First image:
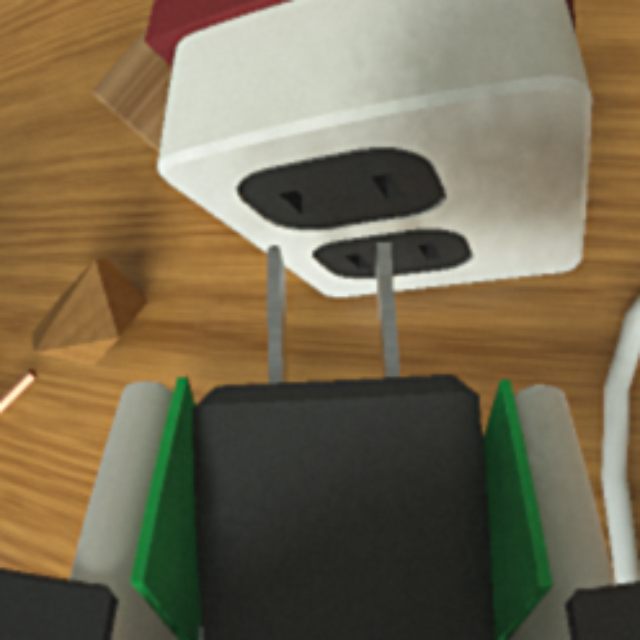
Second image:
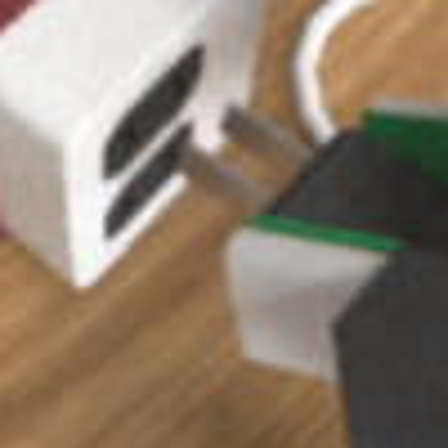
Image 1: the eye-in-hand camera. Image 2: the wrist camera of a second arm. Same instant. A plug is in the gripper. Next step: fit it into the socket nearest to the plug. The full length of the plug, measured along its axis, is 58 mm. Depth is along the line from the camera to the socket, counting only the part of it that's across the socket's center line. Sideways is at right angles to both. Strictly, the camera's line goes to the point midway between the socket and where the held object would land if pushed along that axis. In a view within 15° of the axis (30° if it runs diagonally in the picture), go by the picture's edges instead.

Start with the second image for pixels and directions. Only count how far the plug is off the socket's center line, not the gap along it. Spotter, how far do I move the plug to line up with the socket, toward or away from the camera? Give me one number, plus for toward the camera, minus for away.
-4 mm
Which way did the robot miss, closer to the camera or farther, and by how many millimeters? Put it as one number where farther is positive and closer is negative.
-4 mm
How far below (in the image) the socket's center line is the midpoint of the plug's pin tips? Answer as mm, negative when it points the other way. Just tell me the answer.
-2
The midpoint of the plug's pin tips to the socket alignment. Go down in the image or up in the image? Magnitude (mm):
2 mm down
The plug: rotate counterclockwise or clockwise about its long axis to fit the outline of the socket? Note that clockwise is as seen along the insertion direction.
Counterclockwise
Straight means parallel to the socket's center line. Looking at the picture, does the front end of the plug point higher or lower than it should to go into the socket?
lower
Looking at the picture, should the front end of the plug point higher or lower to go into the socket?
higher
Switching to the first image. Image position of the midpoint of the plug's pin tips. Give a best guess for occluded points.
[329, 251]
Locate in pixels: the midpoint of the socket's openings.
[342, 195]
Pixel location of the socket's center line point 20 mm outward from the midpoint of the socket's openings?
[344, 342]
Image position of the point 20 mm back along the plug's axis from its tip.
[336, 419]
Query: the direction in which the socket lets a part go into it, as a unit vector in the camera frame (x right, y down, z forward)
[-0.02, -0.97, 0.24]
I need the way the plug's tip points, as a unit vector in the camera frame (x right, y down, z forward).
[-0.06, -0.97, 0.25]
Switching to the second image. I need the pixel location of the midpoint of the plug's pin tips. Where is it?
[203, 134]
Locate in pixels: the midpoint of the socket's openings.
[154, 113]
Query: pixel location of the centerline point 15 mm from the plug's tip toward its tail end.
[282, 186]
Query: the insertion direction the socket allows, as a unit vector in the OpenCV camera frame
[-0.77, -0.52, 0.36]
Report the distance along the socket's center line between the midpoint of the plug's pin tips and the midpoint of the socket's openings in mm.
10 mm
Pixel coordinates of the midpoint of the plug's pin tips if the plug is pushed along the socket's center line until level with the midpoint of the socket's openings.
[154, 98]
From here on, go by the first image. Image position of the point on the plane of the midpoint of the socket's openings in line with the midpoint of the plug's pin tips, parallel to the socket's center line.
[328, 179]
